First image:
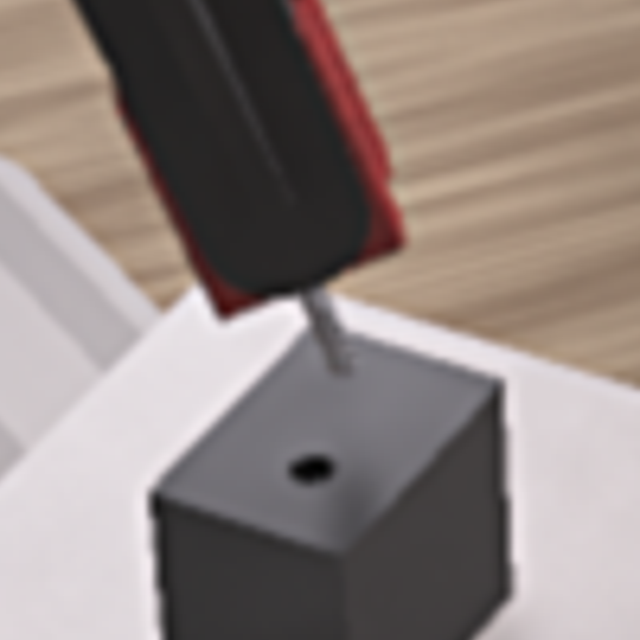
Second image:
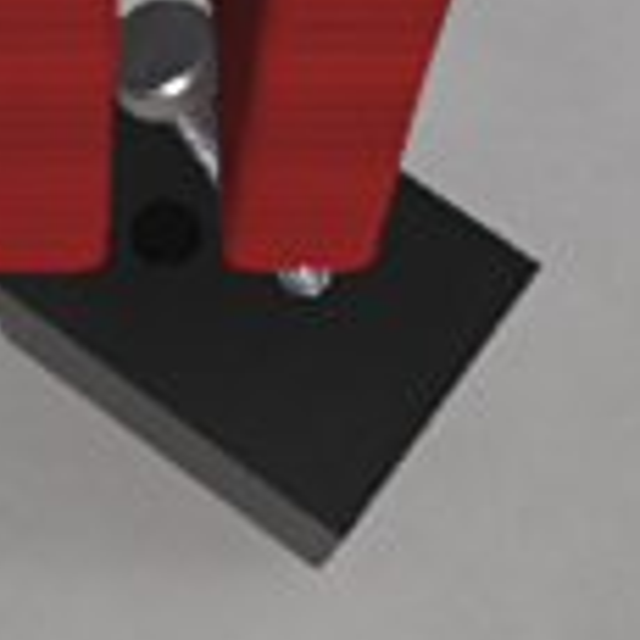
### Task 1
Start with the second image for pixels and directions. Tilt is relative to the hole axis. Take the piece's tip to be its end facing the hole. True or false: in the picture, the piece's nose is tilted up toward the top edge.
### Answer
False
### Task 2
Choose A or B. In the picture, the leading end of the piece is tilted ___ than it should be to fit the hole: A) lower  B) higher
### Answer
A
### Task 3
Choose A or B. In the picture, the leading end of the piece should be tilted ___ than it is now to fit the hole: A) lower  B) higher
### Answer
B
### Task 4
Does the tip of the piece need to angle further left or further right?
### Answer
Further left
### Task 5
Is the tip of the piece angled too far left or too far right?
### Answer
Too far right
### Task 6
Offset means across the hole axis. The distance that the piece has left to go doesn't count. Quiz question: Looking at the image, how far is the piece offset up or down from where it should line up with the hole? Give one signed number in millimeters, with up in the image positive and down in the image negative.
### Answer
-4.1 mm
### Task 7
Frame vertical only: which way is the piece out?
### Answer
Toward the bottom
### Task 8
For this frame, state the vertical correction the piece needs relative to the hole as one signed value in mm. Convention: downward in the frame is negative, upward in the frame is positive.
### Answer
+4.1 mm
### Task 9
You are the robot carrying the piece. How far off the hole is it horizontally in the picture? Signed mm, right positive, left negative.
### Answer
+8.3 mm
